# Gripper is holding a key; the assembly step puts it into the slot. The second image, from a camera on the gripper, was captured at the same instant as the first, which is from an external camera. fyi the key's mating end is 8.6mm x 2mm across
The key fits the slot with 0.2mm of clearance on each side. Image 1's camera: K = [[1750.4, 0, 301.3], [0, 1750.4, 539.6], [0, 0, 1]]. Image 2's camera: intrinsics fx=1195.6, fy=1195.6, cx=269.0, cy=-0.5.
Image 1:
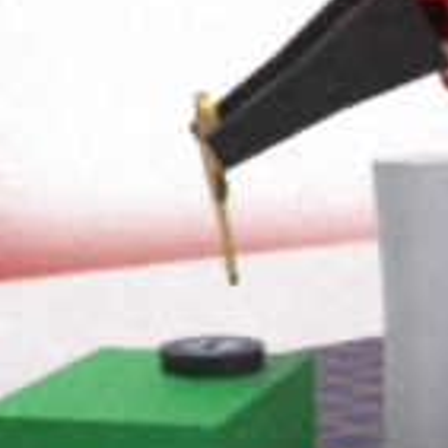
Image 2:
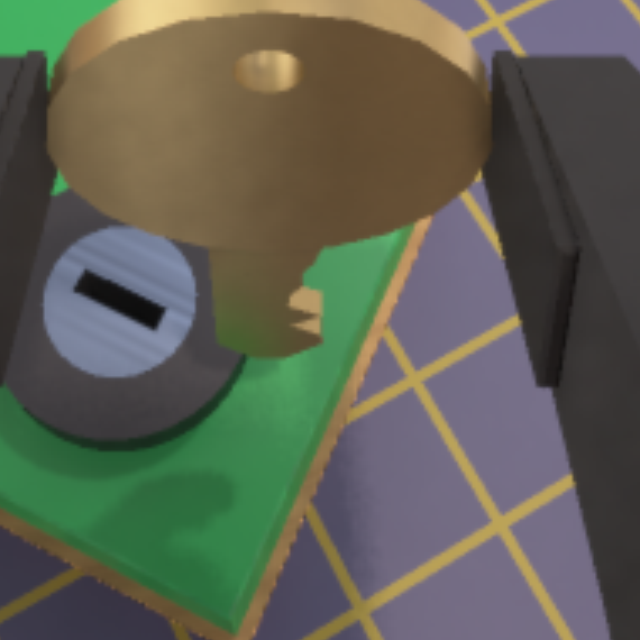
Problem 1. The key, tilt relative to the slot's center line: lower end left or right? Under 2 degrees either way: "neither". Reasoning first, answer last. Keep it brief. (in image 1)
Lower end at (233, 284)
30 mm back along its center line: (213, 162)
If it were straight, that would be at (229, 160)
The difference has a component of 16.6 px left
At about 4.14 px/mm, that's 16.6 / 4.14 = 4.0 mm
Its rear end leans asin(4.0 / 30) = 8° that way, so its lower end points right
=> right
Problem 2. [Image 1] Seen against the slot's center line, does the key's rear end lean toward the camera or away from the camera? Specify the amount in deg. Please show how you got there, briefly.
If it were straight, the key would be seen about 81° from end-on
It's seen about 80° from end-on
Its rear end leans 81 - 80 = 1° toward the camera, so its lower end points away from the camera
=> 1 degree toward
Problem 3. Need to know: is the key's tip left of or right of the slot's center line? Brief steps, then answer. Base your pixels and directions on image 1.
Lower end at (233, 284), slot at (212, 345)
Gap along the axis ≈ 12.1 mm
Pushed straight in, it lands at (235, 333)
Its miss has a component of 23.4 px right
Scale that way ≈ 4.09 px/mm
Offset = 23.4 / 4.09 = 5.7 mm
=> right
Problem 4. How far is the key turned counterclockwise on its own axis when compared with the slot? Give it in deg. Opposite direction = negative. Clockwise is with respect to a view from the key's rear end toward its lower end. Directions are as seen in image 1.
26
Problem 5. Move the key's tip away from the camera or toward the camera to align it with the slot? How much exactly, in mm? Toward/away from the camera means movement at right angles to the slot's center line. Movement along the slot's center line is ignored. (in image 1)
15.1 mm toward
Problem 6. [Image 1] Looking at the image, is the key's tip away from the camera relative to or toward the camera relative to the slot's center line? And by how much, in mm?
15.1 mm away
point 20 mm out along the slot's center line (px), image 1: (209, 261)
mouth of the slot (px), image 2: (119, 299)
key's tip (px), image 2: (270, 346)
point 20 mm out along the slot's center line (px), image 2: (94, 226)
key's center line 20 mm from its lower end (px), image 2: (269, 233)
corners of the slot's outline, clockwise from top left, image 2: (85, 268), (168, 308), (155, 332), (72, 290)
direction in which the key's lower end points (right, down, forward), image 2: [0.00, 0.62, 0.78]
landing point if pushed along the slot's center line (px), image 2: (269, 381)
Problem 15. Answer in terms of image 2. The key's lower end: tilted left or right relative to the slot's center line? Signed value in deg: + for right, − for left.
-1
